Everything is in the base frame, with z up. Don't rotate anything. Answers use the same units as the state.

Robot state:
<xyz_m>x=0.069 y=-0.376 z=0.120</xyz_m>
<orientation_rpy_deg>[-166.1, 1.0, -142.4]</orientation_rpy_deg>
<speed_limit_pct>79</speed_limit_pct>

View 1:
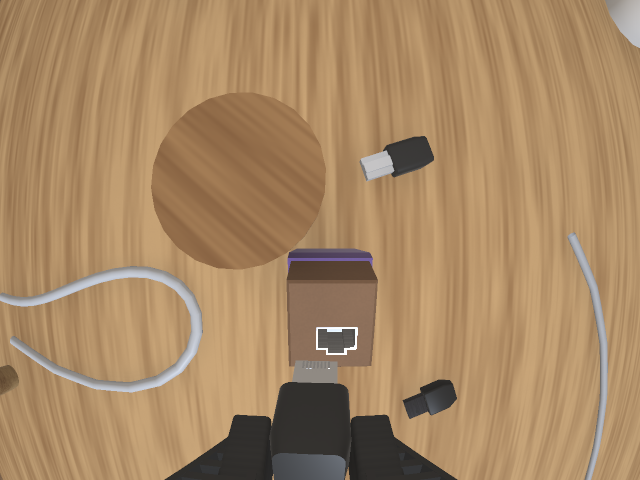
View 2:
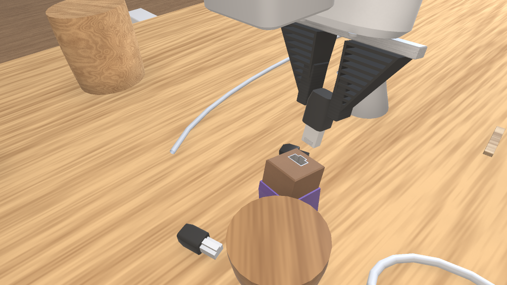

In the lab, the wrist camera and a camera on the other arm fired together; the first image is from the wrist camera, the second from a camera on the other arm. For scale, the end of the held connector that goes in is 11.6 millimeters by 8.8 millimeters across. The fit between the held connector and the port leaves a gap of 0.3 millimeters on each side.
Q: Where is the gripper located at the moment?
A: x=0.069 y=-0.376 z=0.120
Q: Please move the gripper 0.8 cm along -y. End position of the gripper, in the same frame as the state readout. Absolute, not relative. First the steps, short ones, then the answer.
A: Now at x=0.069 y=-0.376 z=0.120
Move by x=0.000 y=-0.008 z=0.000
x: 0.069 + 0.000 = 0.069
y: -0.376 - 0.008 = -0.384
z: 0.120 + 0.000 = 0.120
Answer: x=0.069 y=-0.384 z=0.120
